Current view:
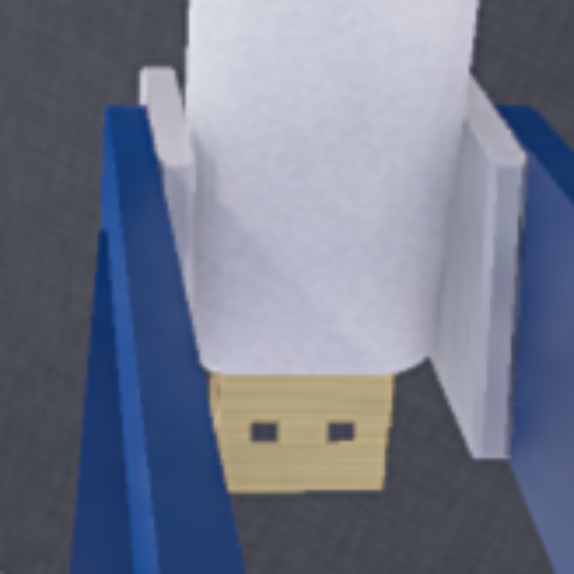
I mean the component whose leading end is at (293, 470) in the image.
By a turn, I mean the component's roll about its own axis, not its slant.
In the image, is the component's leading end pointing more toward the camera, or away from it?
Away
